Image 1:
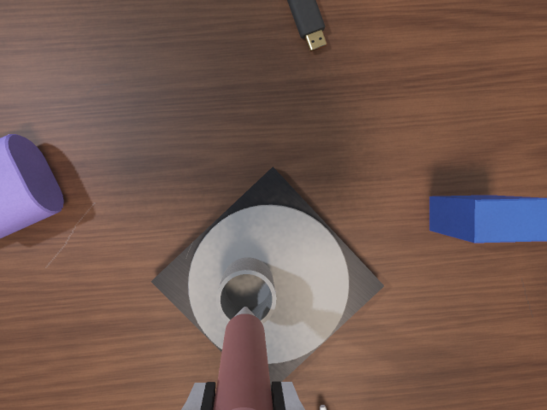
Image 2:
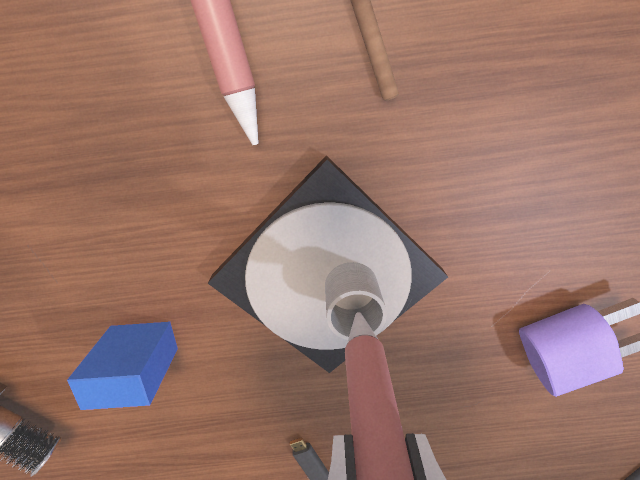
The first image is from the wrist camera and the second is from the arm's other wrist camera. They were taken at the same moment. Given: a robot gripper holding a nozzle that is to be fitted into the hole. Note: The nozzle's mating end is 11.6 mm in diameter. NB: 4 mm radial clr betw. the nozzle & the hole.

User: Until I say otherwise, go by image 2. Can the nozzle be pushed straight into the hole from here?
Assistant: Yes. It's lined up and straight, so slide it straight in.
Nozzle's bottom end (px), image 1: (245, 309)
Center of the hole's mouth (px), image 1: (246, 299)
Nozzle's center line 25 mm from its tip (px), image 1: (244, 340)
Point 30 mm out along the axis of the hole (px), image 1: (243, 333)
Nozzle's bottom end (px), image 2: (358, 314)
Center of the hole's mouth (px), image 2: (356, 316)
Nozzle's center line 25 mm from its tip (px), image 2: (366, 362)
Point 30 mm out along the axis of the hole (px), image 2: (367, 375)
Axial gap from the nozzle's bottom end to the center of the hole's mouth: 3 mm
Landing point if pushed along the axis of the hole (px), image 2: (357, 310)
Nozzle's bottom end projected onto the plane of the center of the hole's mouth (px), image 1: (245, 306)
